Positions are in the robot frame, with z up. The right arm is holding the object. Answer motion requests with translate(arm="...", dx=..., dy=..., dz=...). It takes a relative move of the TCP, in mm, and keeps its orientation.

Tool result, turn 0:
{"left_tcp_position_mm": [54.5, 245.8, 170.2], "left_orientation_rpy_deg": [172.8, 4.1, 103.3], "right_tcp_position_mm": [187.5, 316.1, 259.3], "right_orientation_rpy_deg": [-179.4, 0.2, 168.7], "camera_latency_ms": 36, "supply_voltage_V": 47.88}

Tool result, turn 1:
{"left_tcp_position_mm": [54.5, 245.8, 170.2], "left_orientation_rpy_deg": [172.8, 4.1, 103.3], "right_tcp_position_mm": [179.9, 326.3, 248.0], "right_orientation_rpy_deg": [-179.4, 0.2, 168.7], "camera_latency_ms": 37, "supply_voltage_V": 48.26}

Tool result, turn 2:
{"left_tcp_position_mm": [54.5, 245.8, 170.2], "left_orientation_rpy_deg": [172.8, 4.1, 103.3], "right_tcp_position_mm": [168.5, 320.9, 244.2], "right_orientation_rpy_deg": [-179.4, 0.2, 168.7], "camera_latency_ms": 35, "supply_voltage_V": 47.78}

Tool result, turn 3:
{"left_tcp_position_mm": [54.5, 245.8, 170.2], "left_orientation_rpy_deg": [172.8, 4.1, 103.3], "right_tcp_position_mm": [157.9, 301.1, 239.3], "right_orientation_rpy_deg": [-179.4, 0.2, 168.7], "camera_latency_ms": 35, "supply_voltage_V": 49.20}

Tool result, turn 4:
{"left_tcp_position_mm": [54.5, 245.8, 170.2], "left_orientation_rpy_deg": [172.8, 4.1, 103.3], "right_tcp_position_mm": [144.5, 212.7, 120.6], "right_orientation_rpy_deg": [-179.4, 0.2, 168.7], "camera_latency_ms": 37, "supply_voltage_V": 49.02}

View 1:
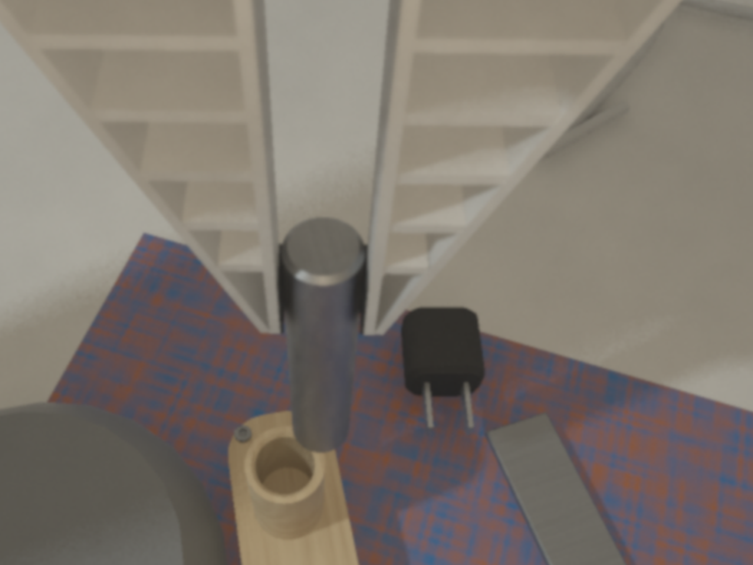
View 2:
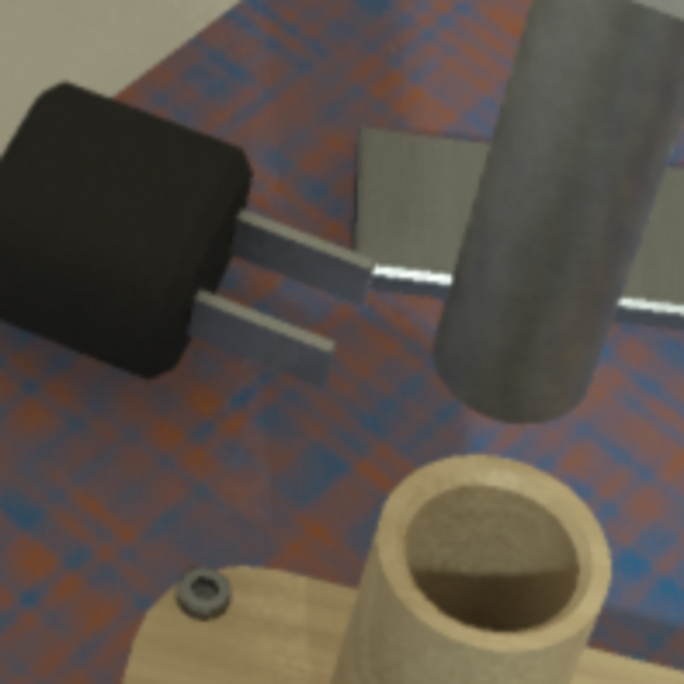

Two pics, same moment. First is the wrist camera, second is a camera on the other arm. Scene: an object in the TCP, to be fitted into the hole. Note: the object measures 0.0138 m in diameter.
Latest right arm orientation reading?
[-179.4, 0.2, 168.7]
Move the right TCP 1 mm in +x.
translate(arm="right", dx=1.0, dy=0.0, dz=0.0)
